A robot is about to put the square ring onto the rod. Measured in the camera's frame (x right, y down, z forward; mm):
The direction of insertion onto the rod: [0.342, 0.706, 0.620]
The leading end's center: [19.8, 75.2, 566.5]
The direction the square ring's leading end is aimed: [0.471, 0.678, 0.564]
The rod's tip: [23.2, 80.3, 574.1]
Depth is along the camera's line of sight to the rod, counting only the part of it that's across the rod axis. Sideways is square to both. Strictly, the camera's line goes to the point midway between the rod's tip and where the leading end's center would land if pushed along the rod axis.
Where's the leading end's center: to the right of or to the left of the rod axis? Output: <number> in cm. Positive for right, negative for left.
-0.09
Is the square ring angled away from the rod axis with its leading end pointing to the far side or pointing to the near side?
Near side
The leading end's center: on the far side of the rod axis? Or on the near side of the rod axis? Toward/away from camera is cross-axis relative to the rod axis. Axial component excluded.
Near side
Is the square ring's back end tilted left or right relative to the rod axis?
Left
